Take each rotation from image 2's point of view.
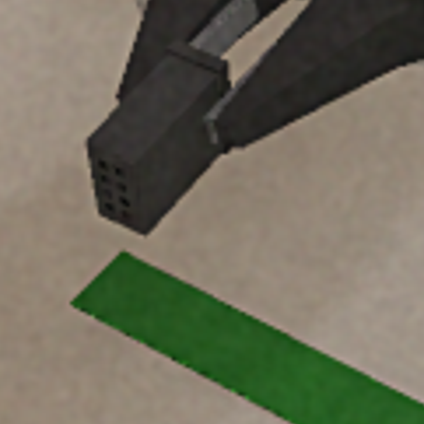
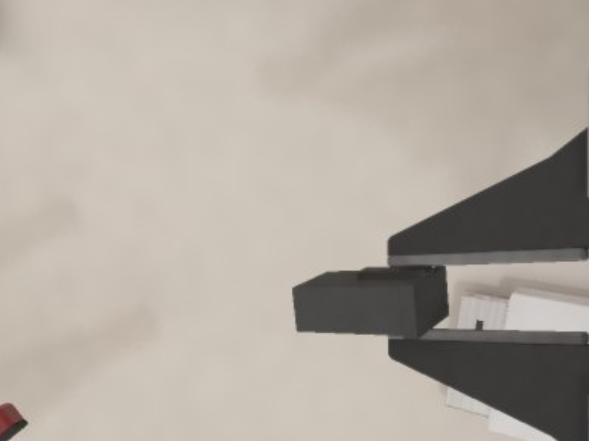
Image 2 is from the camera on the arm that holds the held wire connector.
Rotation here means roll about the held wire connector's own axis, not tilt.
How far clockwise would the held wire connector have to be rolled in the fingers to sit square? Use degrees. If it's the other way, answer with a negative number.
13
